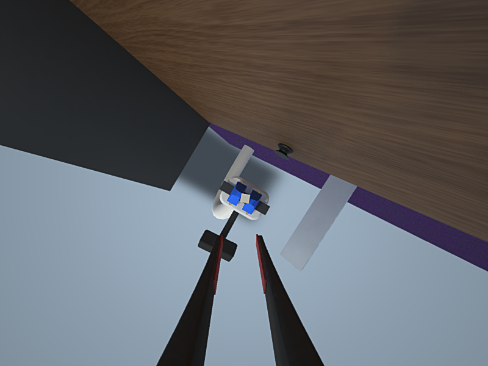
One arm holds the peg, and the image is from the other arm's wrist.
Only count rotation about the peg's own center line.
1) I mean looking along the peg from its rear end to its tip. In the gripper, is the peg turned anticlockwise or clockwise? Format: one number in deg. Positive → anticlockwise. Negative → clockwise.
-19
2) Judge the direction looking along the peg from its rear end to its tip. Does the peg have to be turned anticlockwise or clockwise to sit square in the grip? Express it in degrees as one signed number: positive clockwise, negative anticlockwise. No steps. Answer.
-19
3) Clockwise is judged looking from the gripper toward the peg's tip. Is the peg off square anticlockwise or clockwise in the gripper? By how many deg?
19 degrees clockwise
